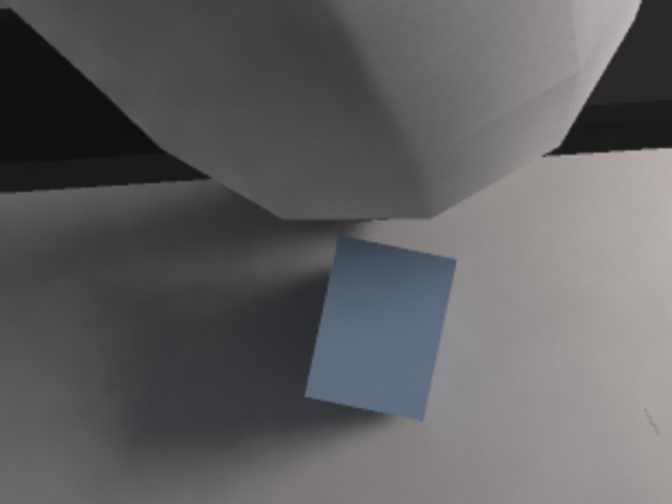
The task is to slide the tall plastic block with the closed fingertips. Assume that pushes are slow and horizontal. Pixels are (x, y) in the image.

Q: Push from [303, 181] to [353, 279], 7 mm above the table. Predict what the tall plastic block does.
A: It slides along with almost no turn.
